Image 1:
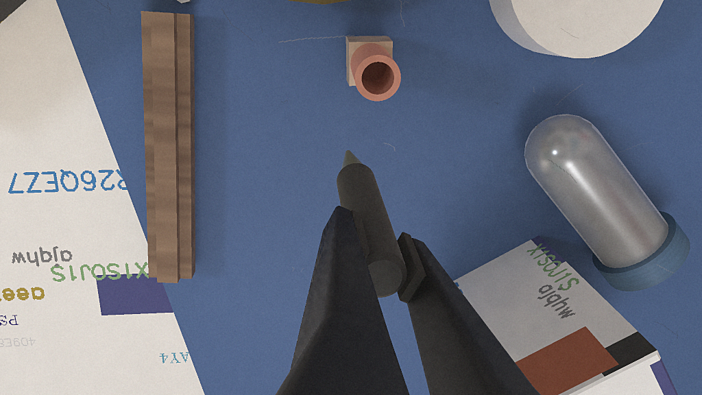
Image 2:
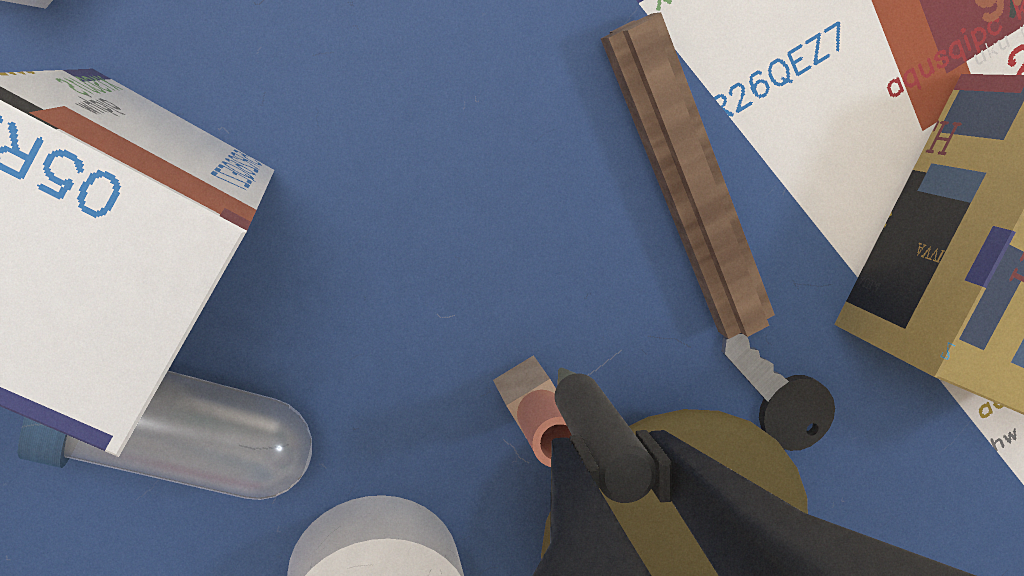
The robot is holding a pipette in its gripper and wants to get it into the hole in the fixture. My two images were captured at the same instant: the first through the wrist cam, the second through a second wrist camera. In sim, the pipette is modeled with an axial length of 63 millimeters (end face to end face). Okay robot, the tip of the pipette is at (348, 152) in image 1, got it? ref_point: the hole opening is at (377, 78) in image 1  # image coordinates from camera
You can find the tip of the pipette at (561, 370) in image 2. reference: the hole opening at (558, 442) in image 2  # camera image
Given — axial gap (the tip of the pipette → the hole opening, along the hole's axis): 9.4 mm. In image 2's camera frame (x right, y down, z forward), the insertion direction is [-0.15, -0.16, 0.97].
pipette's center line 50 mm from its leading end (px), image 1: (371, 241)
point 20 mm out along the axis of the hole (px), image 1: (385, 94)
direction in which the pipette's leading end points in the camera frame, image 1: [-0.09, -0.40, 0.91]
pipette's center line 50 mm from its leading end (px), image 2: (609, 446)
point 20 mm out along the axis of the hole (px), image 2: (578, 473)
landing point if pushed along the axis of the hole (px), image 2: (553, 360)
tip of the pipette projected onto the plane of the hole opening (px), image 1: (346, 142)
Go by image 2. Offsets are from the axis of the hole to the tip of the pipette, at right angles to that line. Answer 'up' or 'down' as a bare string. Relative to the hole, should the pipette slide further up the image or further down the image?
down
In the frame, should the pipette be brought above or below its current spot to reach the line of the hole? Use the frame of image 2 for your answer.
Below
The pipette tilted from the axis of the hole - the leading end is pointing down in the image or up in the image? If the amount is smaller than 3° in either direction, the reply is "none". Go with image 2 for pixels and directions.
none
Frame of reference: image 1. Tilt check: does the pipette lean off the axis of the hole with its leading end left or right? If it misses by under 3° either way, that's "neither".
neither
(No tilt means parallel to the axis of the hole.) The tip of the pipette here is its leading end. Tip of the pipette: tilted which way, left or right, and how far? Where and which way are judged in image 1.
2.3° to the left
